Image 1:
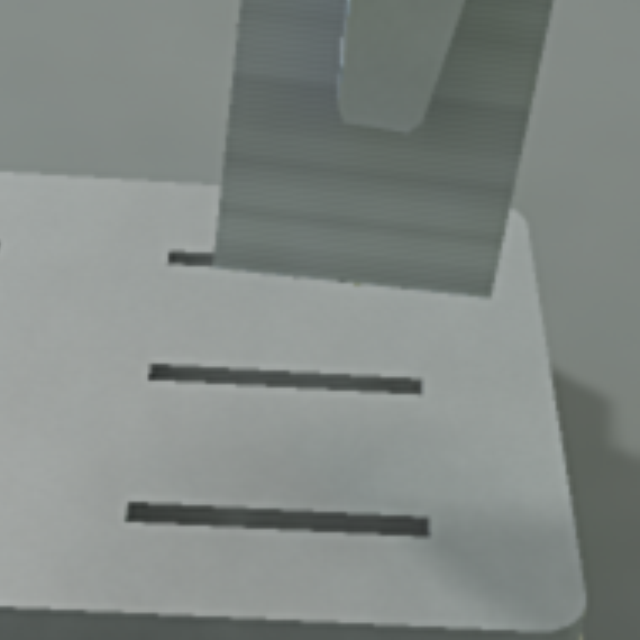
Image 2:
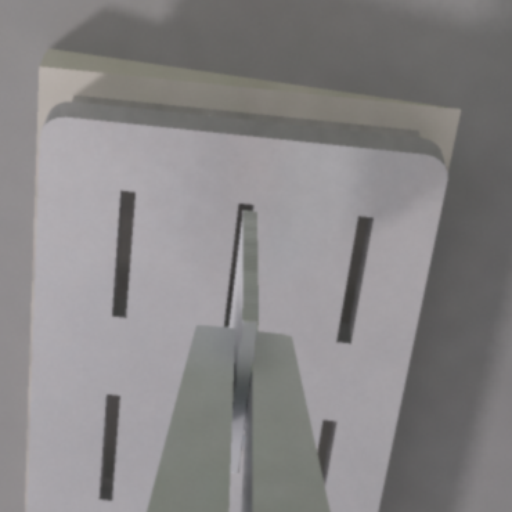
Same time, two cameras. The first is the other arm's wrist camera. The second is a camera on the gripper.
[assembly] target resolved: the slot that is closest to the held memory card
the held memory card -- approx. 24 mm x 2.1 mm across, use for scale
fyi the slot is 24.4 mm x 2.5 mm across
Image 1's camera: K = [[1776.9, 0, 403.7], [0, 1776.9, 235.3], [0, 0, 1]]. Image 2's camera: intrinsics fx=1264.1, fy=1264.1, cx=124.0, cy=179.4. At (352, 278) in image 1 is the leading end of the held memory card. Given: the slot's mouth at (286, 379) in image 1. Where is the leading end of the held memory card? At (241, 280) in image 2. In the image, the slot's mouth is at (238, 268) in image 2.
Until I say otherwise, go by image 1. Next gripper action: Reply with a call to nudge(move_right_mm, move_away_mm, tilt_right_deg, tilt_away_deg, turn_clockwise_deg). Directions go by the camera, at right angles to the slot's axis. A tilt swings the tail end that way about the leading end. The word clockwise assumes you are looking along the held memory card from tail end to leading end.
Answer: nudge(-5.1, 0.2, -3, 1, 0)

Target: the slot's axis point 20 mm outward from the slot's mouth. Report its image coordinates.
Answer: (299, 186)

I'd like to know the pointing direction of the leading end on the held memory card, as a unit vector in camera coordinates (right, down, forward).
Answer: [-0.14, 0.83, 0.53]

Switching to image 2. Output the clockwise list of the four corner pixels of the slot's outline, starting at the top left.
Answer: (238, 203), (254, 204), (238, 330), (223, 329)

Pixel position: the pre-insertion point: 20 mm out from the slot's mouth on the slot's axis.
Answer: (234, 339)

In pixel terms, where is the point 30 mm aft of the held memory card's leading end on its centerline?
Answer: (240, 391)

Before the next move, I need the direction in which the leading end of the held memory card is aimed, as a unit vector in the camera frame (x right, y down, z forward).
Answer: [0.09, -0.42, 0.90]

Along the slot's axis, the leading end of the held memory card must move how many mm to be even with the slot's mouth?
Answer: 11.4 mm

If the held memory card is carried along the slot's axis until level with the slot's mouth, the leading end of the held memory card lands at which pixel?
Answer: (243, 242)

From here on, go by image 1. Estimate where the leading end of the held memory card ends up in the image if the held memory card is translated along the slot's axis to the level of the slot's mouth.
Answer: (343, 384)

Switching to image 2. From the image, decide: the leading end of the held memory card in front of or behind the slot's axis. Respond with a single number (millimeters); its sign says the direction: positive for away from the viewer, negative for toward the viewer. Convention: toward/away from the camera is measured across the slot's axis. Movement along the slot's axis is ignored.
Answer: -5.1

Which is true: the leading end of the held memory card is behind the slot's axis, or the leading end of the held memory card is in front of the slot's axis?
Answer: in front

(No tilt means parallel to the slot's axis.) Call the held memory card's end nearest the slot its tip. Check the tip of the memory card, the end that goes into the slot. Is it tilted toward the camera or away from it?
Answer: Away from it
